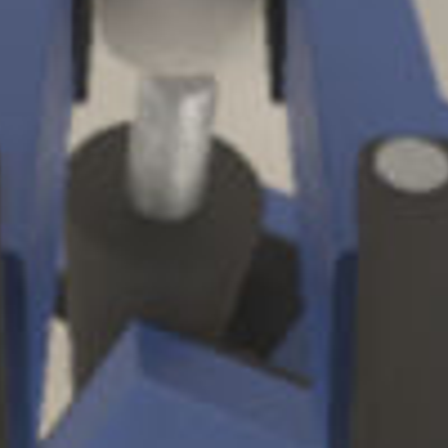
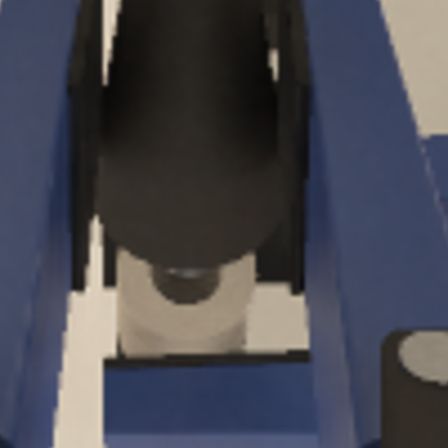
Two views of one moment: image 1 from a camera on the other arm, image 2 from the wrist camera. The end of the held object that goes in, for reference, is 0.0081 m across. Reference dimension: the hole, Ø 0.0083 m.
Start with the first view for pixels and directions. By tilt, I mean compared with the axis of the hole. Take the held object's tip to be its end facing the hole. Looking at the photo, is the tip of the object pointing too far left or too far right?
It's pointing too far right.
